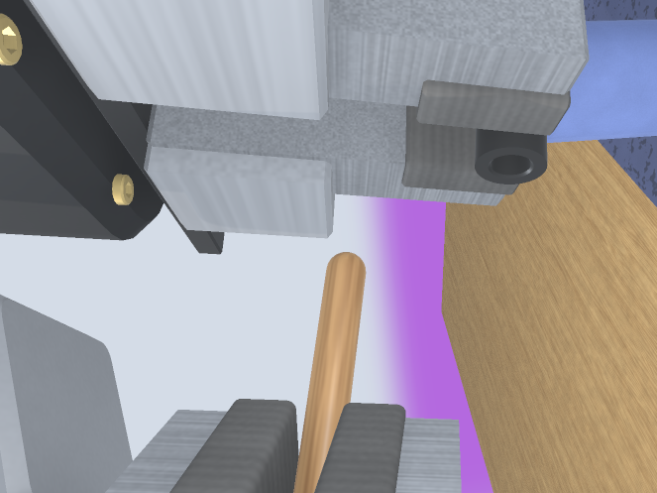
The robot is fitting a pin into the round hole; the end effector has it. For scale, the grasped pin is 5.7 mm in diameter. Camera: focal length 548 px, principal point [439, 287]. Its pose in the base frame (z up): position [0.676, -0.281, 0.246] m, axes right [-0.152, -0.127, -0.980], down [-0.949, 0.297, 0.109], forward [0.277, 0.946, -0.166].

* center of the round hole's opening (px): [510, 167]
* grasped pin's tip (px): [348, 253]
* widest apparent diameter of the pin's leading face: 18 px
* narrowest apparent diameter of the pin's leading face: 6 px
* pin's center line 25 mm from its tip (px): [325, 429]
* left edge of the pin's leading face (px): [339, 253]
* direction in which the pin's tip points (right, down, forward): [0.07, -0.94, 0.33]
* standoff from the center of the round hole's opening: 15 mm
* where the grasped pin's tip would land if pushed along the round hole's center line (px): [357, 165]
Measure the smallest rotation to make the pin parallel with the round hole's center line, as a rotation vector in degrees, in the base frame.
[0, -1, -1]
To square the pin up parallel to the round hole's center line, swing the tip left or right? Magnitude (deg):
left, 1°
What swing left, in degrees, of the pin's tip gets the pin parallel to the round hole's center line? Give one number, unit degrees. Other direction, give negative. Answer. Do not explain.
1
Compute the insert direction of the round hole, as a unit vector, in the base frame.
[0.98, 0.00, -0.20]
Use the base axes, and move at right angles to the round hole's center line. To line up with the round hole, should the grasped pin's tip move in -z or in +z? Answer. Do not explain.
-z
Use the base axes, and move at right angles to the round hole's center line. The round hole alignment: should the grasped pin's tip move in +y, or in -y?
-y
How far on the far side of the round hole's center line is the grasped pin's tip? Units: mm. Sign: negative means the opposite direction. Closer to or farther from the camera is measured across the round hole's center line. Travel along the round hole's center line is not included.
2
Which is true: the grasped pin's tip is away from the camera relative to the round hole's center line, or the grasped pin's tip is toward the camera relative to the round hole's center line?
away
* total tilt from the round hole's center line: 2°
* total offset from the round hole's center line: 23 mm
